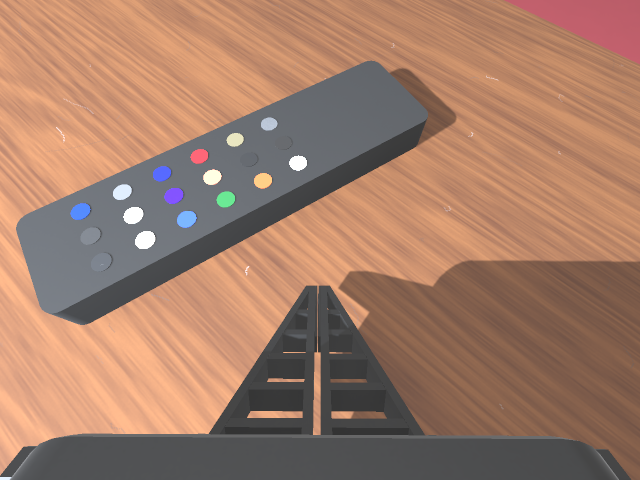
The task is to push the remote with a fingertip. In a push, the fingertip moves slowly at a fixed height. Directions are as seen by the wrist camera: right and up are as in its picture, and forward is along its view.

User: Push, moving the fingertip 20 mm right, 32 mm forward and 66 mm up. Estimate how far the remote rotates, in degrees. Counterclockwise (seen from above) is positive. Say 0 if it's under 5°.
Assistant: 10

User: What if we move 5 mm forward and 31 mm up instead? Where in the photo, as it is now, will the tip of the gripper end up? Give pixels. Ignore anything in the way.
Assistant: (318, 206)

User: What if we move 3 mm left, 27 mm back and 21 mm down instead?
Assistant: (305, 384)
